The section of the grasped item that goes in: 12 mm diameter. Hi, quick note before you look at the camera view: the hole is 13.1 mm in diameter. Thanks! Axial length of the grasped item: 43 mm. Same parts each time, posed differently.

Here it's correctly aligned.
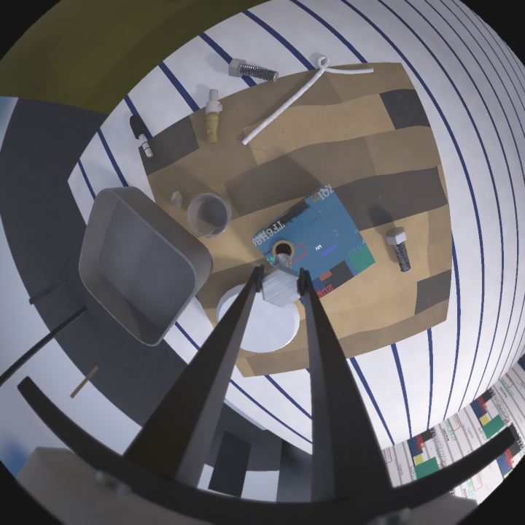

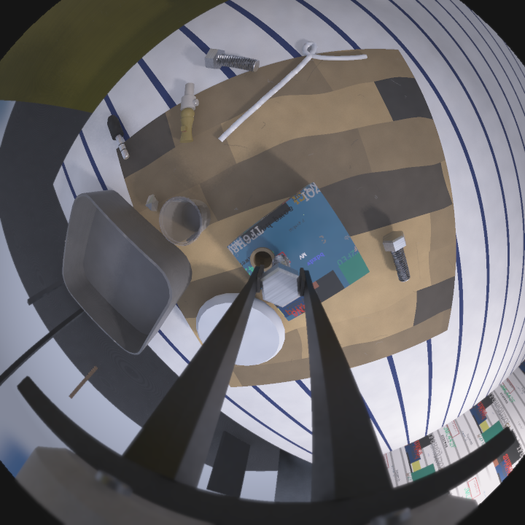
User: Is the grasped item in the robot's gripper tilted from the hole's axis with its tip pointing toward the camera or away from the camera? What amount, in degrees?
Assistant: away, 3.2°
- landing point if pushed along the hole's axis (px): (281, 261)
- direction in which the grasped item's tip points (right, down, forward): [0.10, -0.29, 0.95]
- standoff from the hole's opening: 3 mm
